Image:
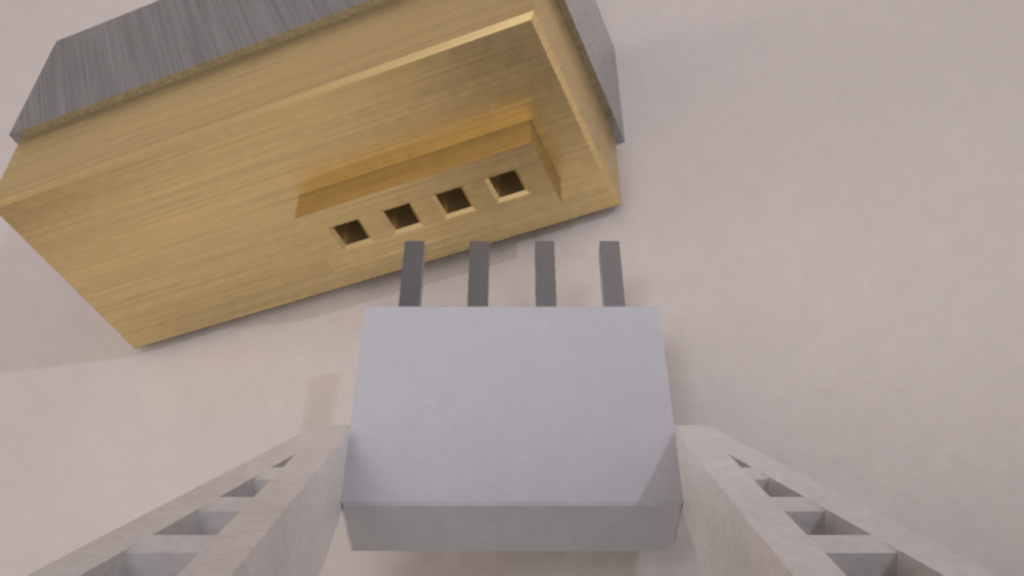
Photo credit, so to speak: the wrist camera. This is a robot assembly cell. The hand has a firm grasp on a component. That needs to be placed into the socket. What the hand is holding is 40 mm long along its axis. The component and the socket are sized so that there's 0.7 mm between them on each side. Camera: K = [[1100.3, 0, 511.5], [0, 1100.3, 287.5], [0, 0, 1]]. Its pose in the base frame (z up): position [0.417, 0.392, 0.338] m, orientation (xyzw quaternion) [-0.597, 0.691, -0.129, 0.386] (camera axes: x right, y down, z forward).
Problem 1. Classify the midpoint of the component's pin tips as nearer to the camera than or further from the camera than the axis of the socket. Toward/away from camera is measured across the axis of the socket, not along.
Nearer
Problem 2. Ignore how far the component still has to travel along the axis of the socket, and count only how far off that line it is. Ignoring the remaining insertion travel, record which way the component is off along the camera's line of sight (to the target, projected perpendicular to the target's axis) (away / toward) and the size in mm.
Toward, 8.8 mm
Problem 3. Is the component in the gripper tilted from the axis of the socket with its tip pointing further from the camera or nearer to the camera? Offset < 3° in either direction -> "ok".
ok
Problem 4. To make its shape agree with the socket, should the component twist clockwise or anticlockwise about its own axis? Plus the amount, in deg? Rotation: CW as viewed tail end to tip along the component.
22° anticlockwise
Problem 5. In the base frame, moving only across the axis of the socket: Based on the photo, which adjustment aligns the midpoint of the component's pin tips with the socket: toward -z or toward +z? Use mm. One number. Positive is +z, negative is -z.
-3.1
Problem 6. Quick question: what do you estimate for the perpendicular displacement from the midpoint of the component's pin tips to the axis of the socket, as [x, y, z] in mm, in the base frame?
[-0.2, 14.0, -3.1]
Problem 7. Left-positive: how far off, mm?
-11.3 mm
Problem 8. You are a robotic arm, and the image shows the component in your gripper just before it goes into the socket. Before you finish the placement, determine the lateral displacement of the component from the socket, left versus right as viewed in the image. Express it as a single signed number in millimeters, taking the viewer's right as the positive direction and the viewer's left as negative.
+11.3 mm
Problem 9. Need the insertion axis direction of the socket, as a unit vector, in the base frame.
[1.00, 0.01, 0.00]
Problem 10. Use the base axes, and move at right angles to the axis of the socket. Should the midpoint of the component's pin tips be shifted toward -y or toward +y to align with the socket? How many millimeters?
14.0 mm +y
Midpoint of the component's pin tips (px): (511, 248)
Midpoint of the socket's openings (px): (427, 211)
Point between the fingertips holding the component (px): (511, 448)
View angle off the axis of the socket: 42°
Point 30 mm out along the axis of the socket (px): (414, 379)
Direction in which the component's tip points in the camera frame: [0.00, -0.72, 0.69]
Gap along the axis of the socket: 15.8 mm
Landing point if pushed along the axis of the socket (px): (511, 166)
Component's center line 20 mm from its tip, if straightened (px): (511, 373)
